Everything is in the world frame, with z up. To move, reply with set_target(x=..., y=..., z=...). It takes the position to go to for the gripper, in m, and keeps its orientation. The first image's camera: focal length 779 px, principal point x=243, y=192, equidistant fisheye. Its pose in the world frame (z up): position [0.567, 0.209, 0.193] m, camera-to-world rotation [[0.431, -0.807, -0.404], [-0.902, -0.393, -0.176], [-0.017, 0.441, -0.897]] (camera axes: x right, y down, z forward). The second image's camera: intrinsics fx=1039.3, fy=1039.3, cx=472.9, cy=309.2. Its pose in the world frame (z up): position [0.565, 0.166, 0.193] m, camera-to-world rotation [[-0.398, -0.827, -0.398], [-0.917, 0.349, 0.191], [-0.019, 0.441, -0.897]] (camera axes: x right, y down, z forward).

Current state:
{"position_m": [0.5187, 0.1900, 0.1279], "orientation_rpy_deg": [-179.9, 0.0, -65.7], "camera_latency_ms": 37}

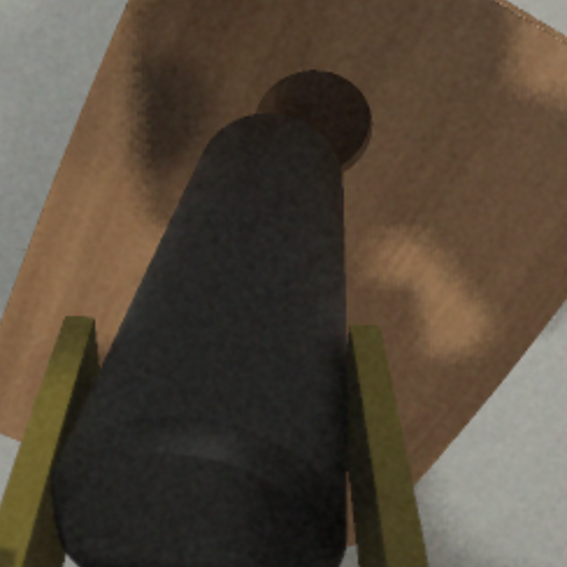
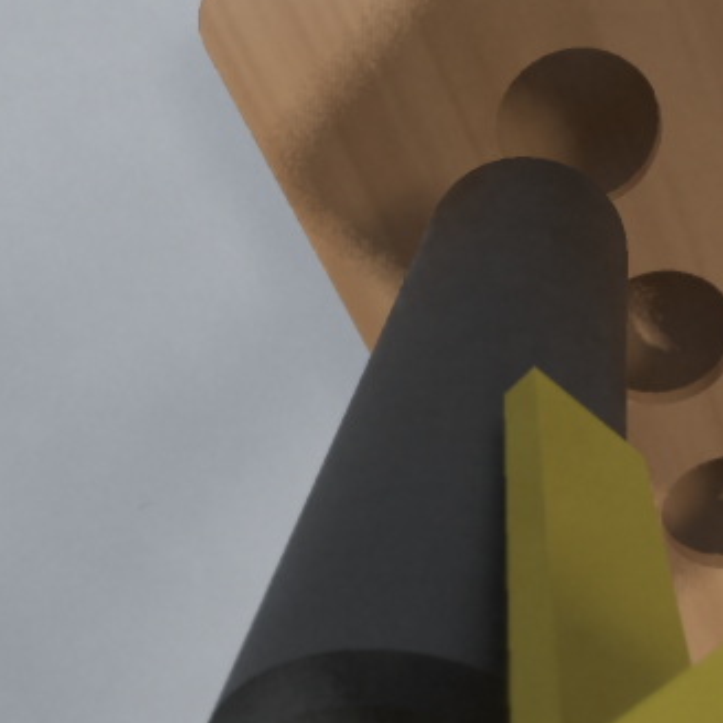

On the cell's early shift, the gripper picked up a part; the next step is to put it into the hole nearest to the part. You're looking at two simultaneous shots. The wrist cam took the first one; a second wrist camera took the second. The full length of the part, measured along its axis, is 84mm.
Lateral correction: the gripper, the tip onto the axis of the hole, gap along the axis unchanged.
set_target(x=0.5202, y=0.1799, z=0.1279)
